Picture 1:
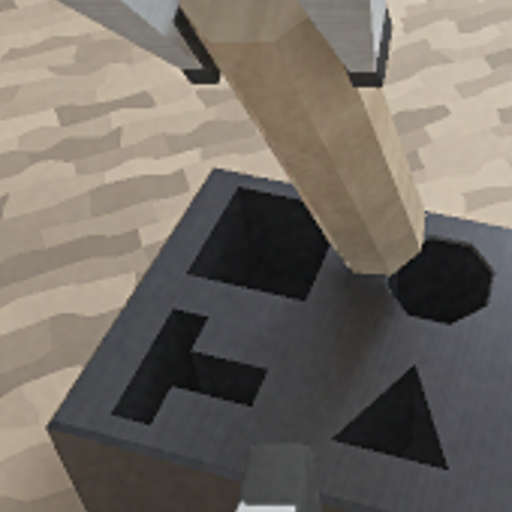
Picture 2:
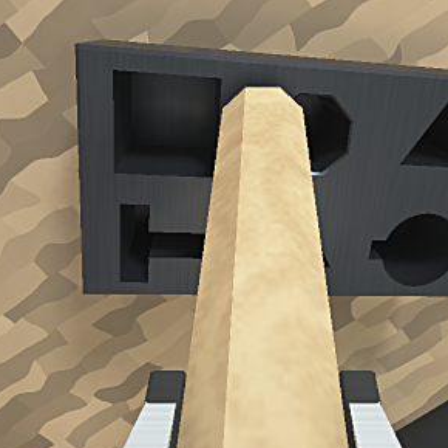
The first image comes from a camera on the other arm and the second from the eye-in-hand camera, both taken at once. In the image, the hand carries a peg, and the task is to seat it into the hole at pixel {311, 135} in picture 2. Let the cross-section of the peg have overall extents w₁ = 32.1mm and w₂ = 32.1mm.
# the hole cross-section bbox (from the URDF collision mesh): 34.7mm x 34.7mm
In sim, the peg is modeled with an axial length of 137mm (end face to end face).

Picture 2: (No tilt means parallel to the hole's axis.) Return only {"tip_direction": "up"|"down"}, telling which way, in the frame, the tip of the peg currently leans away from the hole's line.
{"tip_direction": "up"}
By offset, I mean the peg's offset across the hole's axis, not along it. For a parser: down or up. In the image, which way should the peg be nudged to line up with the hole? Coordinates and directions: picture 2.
down
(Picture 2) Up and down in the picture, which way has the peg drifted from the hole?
Up
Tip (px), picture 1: [378, 229]
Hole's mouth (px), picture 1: [440, 277]
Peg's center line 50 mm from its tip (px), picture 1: [347, 165]
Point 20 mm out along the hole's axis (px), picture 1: [442, 239]
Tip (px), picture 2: [262, 122]
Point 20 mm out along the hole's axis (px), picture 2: [323, 146]
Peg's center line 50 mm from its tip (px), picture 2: [262, 204]
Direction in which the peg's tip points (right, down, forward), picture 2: [0.00, -0.62, 0.79]
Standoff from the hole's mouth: 10.6 mm
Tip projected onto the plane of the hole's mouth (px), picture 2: [259, 117]
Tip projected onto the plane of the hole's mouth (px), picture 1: [378, 249]
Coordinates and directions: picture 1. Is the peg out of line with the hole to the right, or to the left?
left
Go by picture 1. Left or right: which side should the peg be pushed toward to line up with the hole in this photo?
right
